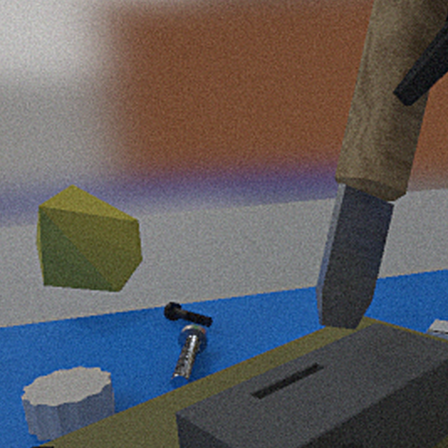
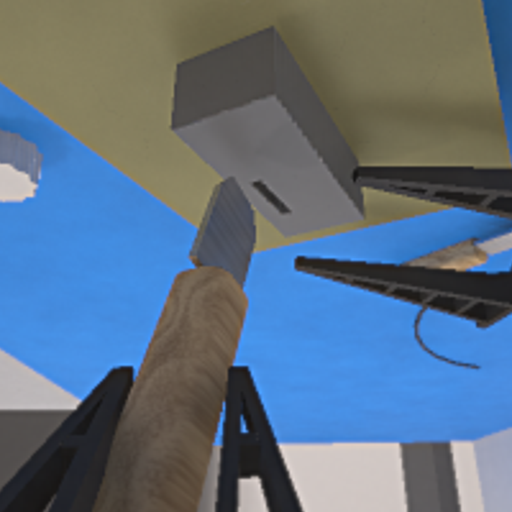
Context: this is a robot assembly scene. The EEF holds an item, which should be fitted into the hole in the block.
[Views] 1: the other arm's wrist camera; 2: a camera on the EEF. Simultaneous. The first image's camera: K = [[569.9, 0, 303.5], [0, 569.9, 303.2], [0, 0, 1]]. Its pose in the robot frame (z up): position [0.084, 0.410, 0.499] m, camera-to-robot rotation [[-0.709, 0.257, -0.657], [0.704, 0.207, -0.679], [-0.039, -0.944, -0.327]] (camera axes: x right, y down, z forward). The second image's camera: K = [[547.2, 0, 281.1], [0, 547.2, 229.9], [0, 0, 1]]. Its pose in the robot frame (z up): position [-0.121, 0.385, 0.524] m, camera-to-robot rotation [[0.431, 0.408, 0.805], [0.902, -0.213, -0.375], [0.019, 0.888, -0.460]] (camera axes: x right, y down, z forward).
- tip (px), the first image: [338, 327]
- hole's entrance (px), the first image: [290, 379]
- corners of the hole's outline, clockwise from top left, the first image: [250, 393], [317, 362], [326, 366], [259, 398]
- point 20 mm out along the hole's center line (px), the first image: [285, 295]
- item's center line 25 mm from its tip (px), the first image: [361, 226]
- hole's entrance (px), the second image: [272, 198]
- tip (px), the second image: [242, 194]
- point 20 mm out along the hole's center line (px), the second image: [272, 259]
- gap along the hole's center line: 7.4 mm
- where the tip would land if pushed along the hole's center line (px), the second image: [242, 171]
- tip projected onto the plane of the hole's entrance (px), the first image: [338, 355]
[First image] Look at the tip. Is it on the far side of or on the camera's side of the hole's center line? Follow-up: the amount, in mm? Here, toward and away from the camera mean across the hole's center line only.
12.4 mm to the far side
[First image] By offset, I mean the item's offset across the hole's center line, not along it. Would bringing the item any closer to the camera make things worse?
No
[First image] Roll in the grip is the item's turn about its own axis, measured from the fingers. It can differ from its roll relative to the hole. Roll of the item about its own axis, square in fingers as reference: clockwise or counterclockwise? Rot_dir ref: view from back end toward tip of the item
counterclockwise
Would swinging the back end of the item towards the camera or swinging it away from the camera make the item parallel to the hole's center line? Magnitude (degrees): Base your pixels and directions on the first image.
15.9° towards
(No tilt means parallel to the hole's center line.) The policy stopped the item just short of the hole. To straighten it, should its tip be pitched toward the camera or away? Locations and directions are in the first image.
Its tip should be pitched away from the camera.
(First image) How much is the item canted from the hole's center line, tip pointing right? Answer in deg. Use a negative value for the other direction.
-14.6
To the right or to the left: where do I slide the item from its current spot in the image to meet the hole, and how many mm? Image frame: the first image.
To the left, 11.6 mm
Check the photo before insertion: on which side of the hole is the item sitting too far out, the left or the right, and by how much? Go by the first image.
The right, 11.6 mm
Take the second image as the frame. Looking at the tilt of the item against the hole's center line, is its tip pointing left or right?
right
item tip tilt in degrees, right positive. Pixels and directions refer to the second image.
10.2
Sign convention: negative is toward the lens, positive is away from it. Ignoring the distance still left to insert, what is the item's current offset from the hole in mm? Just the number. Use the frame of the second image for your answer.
-14.8
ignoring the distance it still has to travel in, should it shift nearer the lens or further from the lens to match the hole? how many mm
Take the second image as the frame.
further from the lens, 14.8 mm
